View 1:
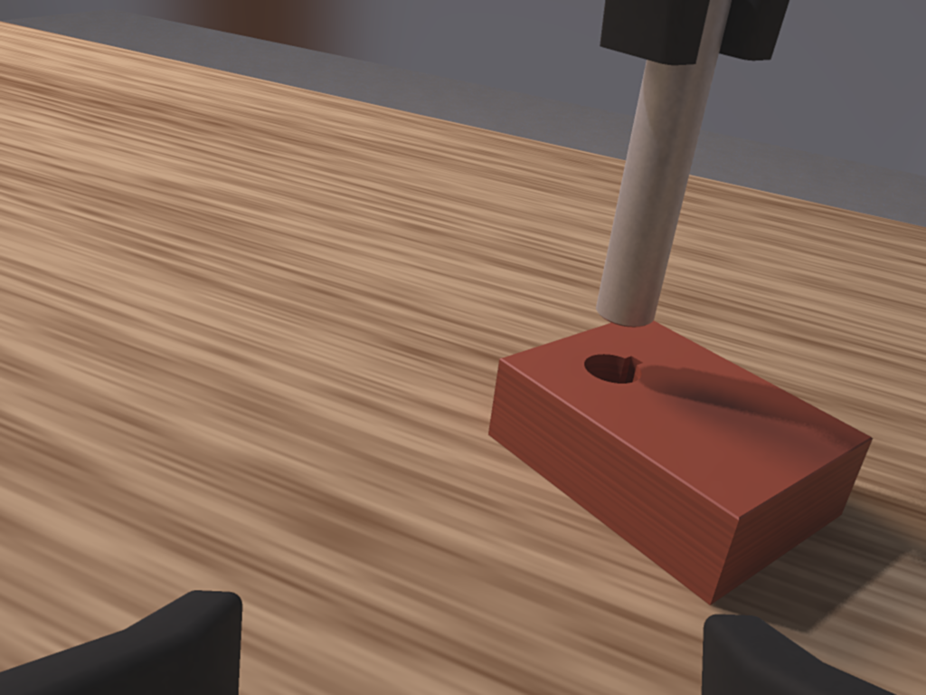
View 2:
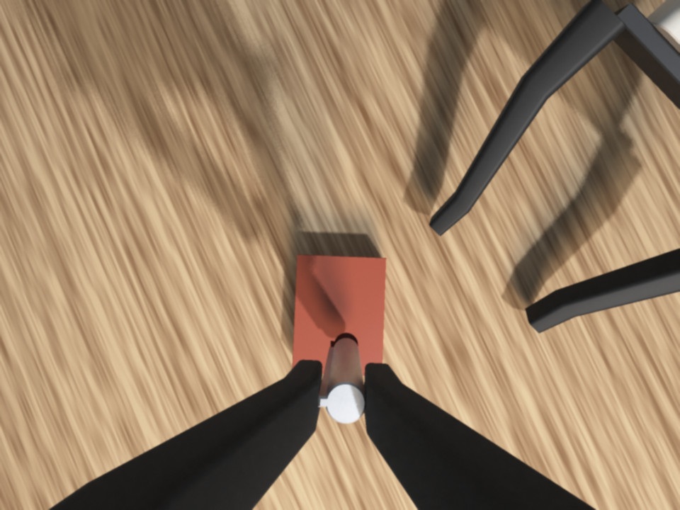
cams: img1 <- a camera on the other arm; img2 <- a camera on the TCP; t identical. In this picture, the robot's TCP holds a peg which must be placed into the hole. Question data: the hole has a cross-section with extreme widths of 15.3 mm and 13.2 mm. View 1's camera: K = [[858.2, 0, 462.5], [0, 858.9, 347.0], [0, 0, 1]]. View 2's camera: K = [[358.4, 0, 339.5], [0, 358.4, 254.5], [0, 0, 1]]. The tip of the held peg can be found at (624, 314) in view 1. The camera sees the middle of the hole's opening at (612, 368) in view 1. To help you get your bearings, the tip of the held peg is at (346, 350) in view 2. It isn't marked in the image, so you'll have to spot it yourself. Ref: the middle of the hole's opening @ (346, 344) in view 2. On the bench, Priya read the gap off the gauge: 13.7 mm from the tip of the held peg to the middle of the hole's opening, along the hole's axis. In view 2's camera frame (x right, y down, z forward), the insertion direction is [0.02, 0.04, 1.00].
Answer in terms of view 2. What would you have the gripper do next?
It's lined up and straight, so slide it straight in.
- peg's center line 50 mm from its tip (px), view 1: (676, 84)
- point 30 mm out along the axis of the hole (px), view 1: (639, 246)
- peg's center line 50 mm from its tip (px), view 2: (345, 381)
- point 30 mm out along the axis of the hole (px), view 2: (346, 358)
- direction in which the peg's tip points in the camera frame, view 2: [0.02, 0.04, 1.00]
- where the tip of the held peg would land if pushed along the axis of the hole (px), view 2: (346, 344)
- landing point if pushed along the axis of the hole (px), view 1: (612, 368)
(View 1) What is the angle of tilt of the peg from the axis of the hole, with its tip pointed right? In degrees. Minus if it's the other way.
0
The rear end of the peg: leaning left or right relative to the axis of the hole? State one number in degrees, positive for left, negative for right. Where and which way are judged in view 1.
0
